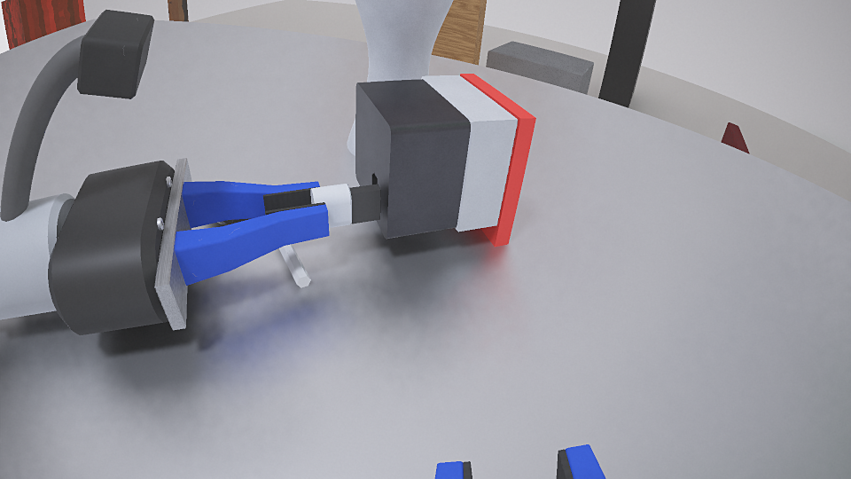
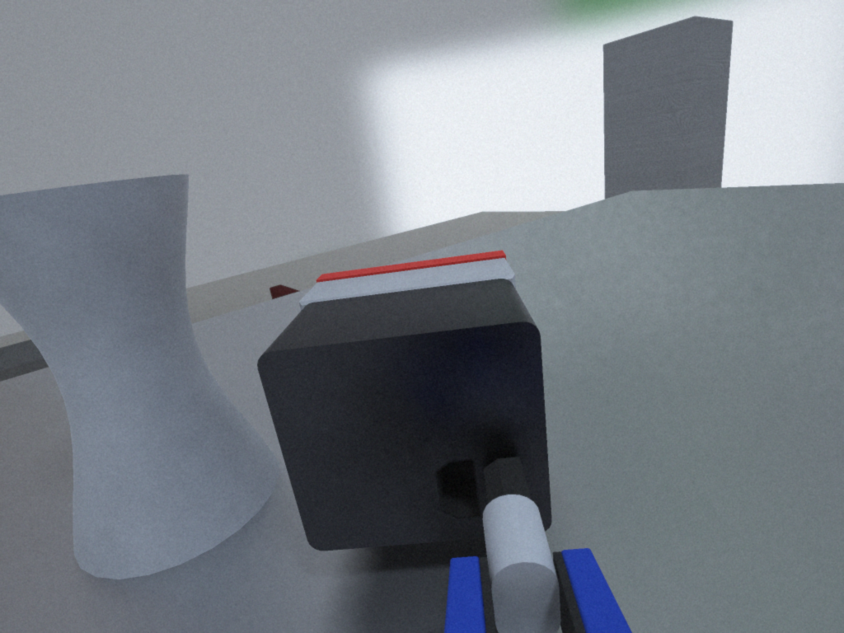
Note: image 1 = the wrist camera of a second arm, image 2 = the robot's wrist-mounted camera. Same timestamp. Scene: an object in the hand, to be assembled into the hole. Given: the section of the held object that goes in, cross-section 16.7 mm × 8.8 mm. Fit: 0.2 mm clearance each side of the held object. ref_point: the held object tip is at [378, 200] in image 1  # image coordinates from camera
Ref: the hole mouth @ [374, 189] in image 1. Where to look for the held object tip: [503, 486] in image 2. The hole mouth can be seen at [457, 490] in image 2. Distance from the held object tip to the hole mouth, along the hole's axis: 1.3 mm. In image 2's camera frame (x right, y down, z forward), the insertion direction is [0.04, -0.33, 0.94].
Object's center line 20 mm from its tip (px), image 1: [336, 205]
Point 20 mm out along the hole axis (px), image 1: [334, 194]
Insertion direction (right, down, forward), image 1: [0.93, -0.16, 0.32]
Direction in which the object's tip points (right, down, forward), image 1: [0.93, -0.16, 0.32]
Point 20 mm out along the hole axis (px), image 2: [461, 556]
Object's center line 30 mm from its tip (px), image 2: [525, 599]
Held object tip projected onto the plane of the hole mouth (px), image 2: [502, 482]
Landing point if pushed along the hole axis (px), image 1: [380, 199]

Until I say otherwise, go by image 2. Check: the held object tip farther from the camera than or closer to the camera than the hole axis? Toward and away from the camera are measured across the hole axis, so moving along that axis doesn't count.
Closer

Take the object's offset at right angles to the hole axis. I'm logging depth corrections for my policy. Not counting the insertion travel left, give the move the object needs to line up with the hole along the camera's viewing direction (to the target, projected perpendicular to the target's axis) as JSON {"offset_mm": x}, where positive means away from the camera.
{"offset_mm": 1.0}

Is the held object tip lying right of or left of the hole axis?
Right

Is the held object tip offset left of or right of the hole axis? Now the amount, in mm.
Right, 11.3 mm
